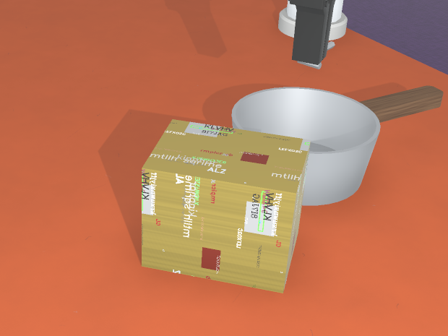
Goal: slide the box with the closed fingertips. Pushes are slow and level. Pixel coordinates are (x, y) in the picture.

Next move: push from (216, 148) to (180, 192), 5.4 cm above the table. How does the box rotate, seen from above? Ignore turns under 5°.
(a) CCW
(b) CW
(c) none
a
